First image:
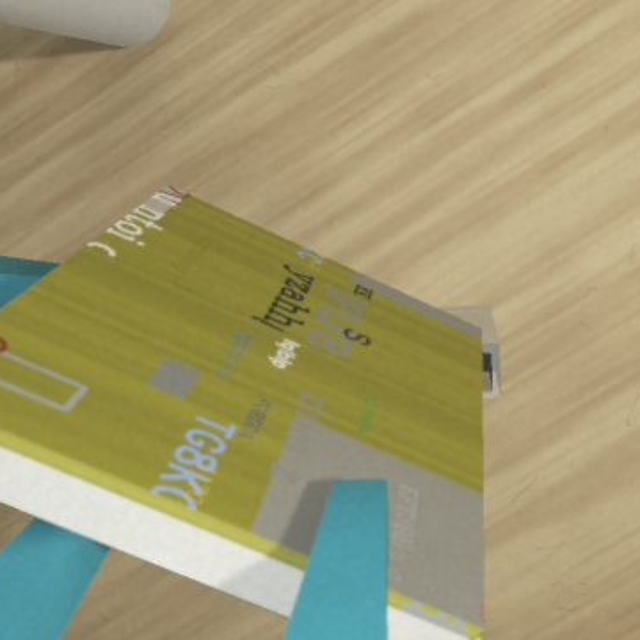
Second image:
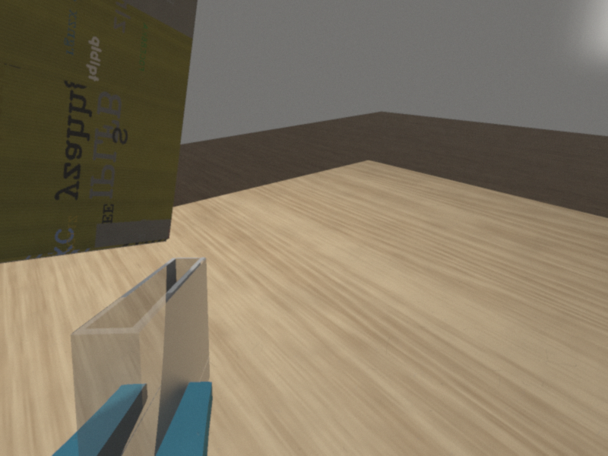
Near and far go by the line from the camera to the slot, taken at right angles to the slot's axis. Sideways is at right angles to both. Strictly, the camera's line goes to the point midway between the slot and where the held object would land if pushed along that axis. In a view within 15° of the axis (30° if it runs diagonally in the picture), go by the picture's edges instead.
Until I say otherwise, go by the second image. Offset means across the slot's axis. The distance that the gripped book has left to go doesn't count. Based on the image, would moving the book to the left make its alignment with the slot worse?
Yes

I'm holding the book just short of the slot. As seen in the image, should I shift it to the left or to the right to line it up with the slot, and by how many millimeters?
To the right, 20.8 mm

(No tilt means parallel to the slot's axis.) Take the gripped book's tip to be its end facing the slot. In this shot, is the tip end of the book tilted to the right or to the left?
It's tilted to the left.

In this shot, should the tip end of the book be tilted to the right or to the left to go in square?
It should be tilted to the right.

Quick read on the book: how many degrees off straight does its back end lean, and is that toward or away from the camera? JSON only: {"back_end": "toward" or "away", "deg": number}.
{"back_end": "toward", "deg": 5}
